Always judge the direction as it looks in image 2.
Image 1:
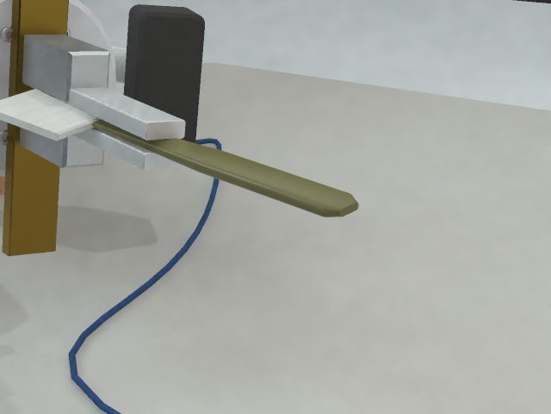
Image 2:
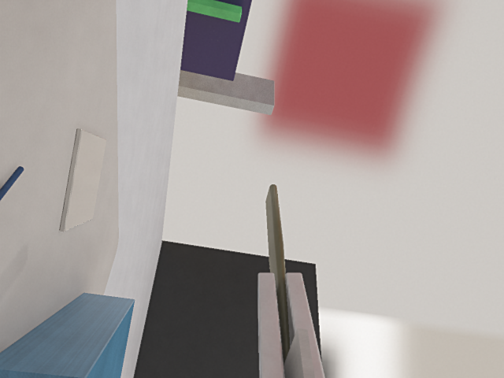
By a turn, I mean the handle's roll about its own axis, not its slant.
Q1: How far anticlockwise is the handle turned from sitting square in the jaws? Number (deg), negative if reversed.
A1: -13
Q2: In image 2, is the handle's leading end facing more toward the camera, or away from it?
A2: Away
